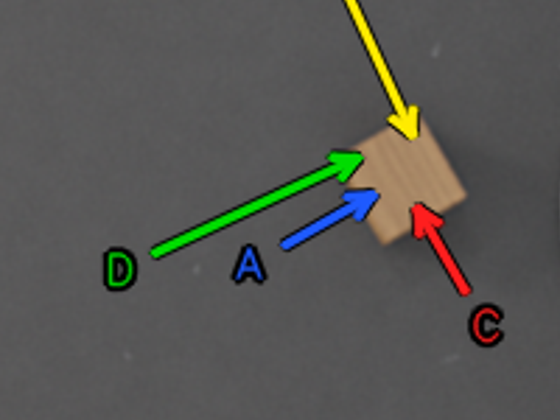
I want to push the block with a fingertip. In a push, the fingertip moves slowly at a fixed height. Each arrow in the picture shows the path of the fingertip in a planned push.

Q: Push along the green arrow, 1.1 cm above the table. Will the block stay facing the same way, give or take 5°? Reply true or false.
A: false
